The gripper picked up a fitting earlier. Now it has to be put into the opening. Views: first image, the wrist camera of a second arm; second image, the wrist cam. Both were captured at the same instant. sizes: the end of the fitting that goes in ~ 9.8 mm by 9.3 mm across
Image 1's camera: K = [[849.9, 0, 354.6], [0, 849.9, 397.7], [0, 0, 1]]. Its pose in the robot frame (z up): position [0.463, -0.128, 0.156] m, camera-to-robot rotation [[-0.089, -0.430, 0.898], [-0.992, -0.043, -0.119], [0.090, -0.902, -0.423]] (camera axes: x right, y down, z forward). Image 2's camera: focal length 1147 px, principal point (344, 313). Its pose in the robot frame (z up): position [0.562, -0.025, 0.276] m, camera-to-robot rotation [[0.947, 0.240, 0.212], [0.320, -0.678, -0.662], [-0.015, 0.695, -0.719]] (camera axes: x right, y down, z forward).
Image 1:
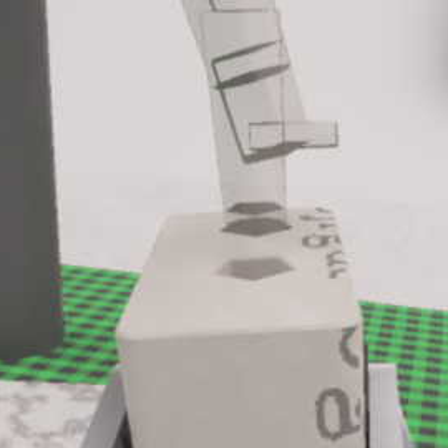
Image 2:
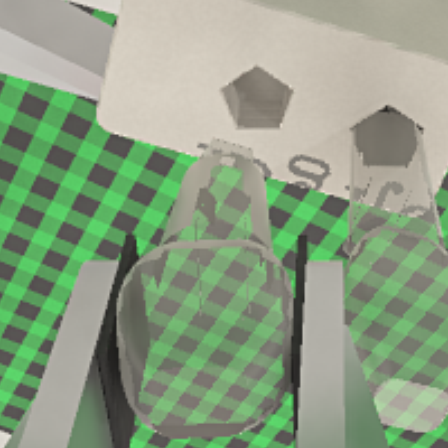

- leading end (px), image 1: (275, 151)
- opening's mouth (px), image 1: (254, 266)
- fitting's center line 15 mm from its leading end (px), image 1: (237, 29)
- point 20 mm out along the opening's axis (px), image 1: (242, 118)
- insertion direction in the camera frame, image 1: [0.02, 0.90, 0.44]
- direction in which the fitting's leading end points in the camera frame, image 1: [0.26, 0.84, 0.47]
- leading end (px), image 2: (226, 168)
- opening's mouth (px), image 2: (257, 101)
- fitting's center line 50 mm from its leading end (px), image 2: (211, 299)
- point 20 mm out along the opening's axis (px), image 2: (250, 164)
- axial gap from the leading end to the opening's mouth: 16.2 mm
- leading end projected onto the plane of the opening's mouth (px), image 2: (232, 116)
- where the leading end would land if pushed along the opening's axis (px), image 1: (282, 271)
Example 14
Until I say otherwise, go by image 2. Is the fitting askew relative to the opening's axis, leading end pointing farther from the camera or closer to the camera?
farther
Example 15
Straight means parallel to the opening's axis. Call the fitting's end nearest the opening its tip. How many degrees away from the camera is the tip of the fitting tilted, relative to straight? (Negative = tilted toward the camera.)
14°
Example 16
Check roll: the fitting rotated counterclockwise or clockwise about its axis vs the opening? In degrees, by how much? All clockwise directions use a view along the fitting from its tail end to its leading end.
counterclockwise, 19°
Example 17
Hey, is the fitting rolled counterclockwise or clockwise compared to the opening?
counterclockwise
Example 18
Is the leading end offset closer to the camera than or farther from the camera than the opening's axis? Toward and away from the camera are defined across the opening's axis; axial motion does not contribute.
farther
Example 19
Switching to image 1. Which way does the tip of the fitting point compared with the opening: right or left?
Right
